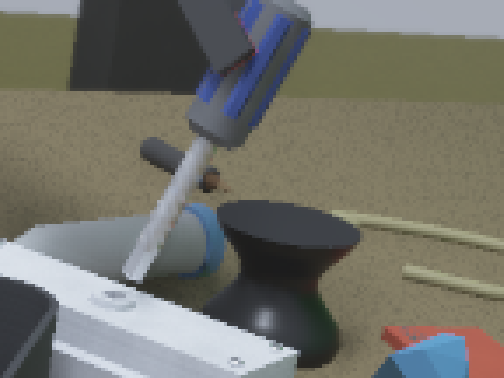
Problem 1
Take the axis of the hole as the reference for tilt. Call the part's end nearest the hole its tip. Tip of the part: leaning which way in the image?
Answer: Left
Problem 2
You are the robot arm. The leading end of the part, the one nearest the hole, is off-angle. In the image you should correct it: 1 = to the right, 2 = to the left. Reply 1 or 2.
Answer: 1
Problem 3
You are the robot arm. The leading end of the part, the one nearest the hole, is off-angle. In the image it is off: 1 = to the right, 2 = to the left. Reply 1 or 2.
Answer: 2
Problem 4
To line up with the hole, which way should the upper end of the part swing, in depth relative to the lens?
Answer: Toward the lens
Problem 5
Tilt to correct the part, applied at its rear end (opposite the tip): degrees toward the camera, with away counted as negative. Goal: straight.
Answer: 6°
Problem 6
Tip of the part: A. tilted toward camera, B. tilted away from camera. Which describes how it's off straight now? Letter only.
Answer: A
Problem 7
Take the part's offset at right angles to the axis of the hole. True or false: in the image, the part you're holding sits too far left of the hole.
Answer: False
